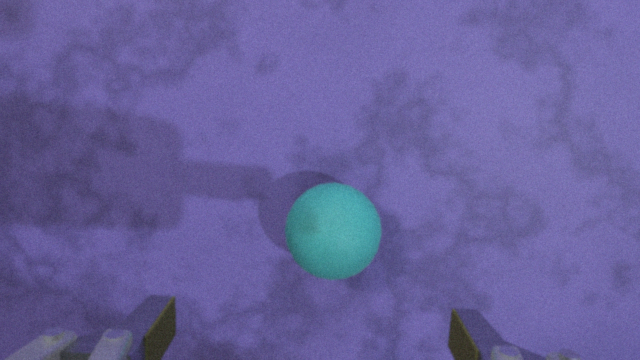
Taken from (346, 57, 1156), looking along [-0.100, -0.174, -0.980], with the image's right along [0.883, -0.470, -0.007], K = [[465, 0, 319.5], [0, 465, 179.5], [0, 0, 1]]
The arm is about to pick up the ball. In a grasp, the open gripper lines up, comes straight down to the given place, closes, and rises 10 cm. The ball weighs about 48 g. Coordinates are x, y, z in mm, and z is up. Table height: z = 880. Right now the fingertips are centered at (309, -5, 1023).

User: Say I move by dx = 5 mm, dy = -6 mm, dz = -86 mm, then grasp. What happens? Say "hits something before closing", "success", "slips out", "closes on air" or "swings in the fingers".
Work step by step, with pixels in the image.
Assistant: Open fingertips: (245, 235) and (417, 242)
Their height above the table: 57 mm
Way in: clear.
Between the pads: nothing. They close 4 mm short of it.
Answer: closes on air

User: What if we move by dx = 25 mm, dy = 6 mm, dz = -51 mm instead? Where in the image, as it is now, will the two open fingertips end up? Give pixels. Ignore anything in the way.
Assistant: (259, 216) and (466, 225)

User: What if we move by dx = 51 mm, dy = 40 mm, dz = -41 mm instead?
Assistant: (272, 114) and (501, 124)

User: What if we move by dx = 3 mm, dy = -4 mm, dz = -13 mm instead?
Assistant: (202, 301) and (453, 312)

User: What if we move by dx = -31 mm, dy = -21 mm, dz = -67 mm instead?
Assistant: (186, 310) and (368, 318)
